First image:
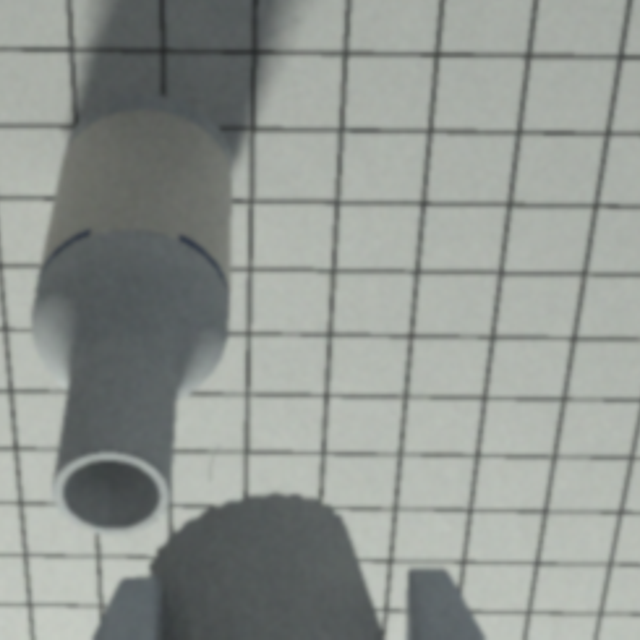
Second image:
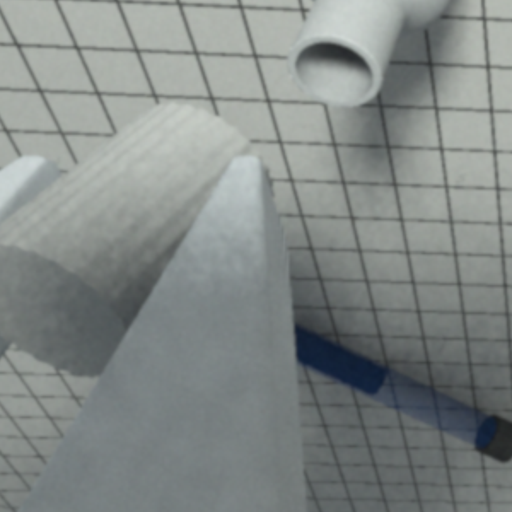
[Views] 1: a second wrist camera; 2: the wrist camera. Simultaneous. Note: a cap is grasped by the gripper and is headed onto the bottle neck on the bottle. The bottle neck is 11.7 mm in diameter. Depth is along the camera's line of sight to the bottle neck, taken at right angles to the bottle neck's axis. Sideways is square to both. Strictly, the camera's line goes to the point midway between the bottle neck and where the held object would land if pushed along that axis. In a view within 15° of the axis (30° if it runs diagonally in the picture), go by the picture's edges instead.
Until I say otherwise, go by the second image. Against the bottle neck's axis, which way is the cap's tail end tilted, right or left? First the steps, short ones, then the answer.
Leading end at x=204, y=167
20 mm back along its center line: x=84, y=279
If it were straight, that would be at x=134, y=298
The difference has a component of 54.9 px left
At about 10.74 px/mm, that's 54.9 / 10.74 = 5.1 mm
Its tail end leans asin(5.1 / 20) = 15° that way, so its leading end points right
Answer: left
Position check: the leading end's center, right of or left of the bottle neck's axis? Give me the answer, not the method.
left
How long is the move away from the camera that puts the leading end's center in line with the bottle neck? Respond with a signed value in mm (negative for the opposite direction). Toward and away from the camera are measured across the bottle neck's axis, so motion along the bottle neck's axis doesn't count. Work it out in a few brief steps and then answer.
The second image: leading end at x=204, y=167, bottle neck at x=334, y=72
The first image: leading end at x=248, y=560, bottle neck at x=111, y=495
Let g be the gap along the axis, d the offset away from the second image's camera, and s the offset to the right in the second image
s ≈ -8.8 mm
In the second image it looks 16.5 mm out along the axis: 0.66 g + 0.75 d + 0.04 s = 16.5
In the first image it looks 4.3 mm out along the axis: 0.74 g - 0.62 d - 0.27 s = 4.3
Solving: g = 12.3 mm, d = 11.6 mm
Answer: -11.6
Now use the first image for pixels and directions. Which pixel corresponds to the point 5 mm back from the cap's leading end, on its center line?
x=262, y=611
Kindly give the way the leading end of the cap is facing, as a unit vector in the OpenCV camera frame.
[-0.22, -0.55, 0.80]
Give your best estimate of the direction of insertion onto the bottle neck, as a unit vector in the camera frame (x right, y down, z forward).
[0.01, -0.47, 0.88]
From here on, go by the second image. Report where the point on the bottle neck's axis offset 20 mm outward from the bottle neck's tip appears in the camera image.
x=288, y=182
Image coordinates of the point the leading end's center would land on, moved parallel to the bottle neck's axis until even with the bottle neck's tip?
x=238, y=102
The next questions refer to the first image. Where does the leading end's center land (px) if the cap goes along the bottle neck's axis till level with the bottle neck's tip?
x=248, y=454
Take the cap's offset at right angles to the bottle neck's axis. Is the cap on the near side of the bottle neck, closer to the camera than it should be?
Yes
